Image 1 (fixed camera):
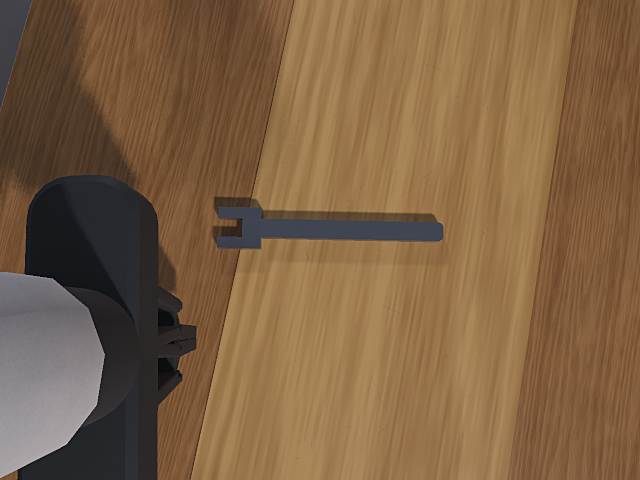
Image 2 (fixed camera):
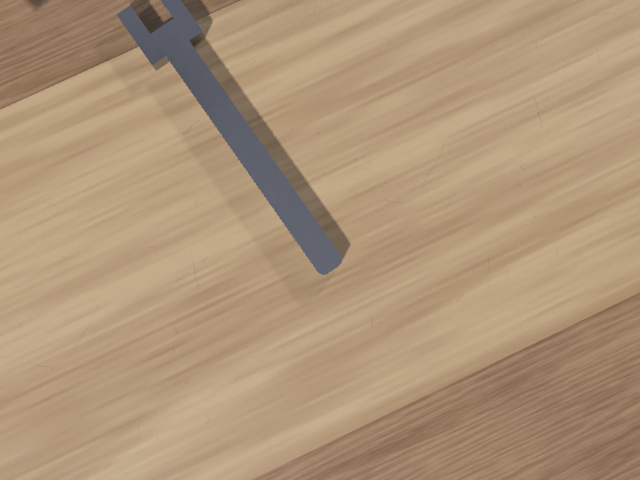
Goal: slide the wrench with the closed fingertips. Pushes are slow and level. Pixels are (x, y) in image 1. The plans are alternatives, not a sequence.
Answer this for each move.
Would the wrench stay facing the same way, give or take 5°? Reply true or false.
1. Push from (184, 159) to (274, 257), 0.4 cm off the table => false
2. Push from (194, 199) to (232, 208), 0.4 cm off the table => true
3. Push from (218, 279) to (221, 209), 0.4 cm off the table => false
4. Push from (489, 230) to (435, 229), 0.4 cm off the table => true
